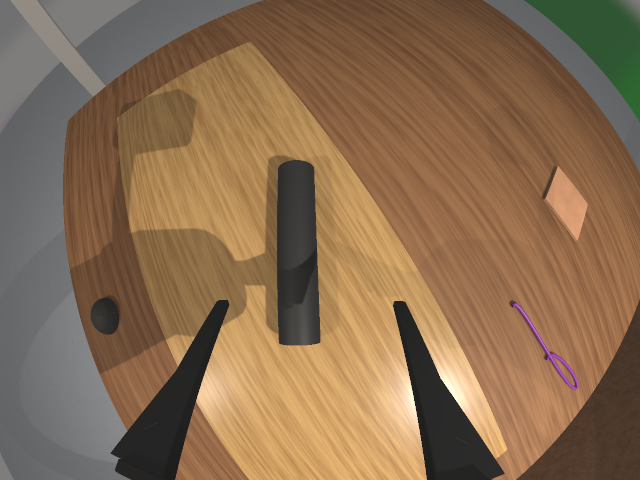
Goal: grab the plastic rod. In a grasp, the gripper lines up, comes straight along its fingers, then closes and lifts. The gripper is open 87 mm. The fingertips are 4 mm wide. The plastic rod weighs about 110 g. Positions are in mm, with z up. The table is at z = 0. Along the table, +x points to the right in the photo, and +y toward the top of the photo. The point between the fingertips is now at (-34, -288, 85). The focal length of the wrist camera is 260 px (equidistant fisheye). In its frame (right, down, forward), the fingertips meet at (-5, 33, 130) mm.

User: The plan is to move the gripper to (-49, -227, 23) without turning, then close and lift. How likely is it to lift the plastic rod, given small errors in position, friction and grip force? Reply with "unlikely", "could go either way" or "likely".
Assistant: could go either way
